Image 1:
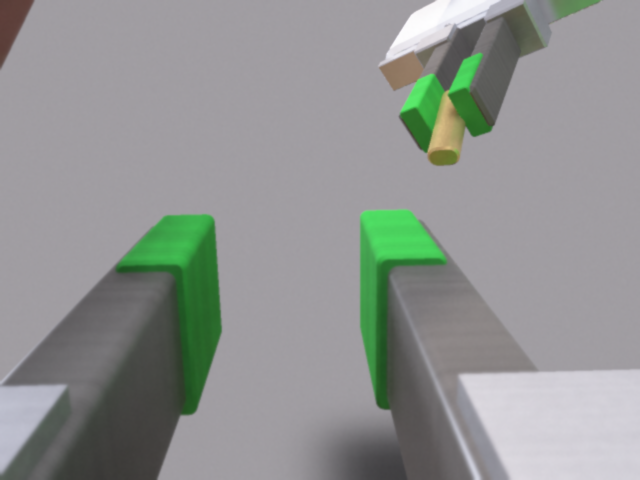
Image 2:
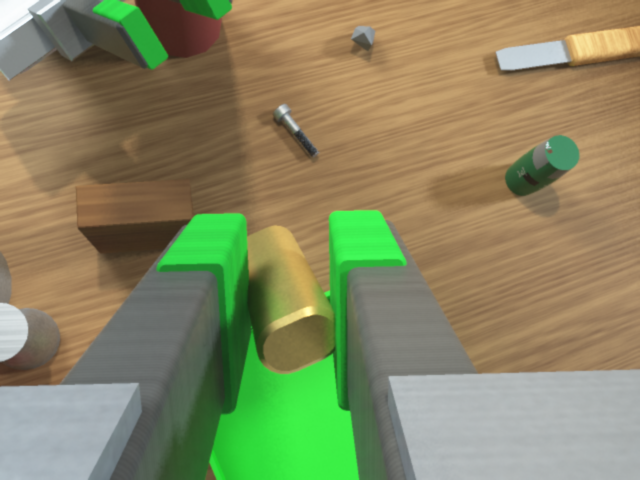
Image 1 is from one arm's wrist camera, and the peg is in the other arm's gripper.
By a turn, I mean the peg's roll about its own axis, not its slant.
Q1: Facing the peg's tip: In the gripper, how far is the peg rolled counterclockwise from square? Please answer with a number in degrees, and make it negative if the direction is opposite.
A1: -20.7
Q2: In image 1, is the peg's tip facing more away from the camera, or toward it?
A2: toward
